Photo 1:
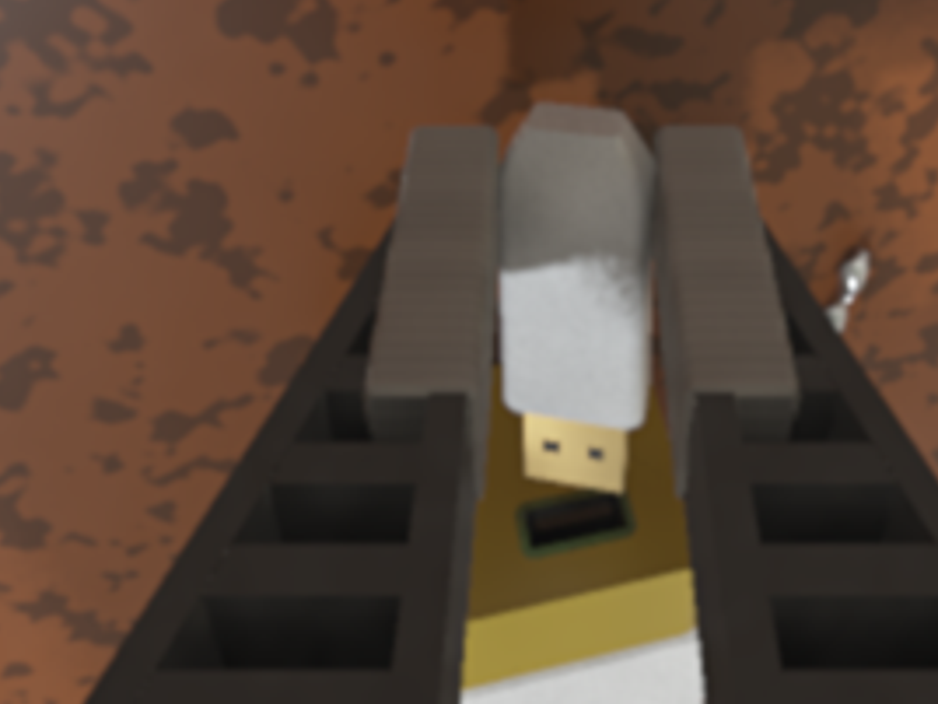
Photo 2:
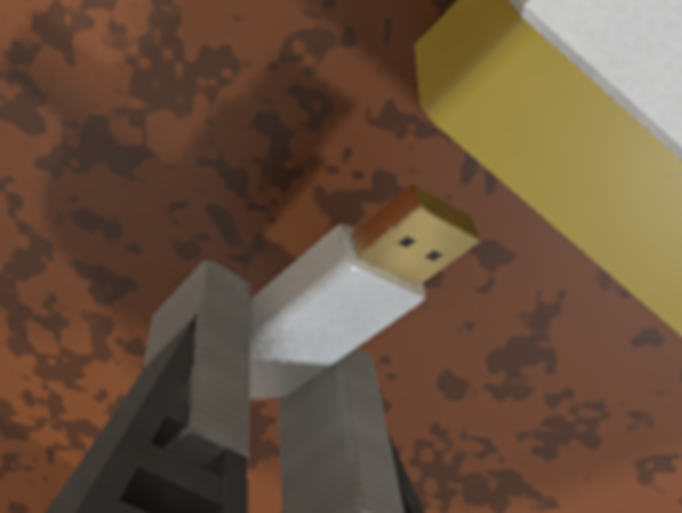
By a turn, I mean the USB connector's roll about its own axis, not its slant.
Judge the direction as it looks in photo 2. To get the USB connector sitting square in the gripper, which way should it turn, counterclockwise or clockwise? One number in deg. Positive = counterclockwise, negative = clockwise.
-11.2
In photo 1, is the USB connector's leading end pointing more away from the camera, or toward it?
Away
